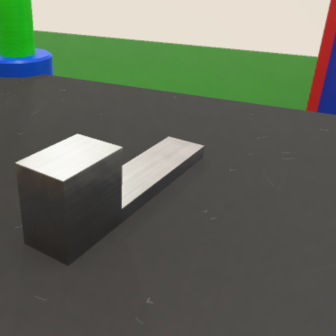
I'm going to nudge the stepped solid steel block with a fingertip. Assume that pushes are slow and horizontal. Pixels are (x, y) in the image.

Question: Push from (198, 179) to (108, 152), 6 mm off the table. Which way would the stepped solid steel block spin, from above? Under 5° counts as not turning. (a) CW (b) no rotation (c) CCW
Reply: c
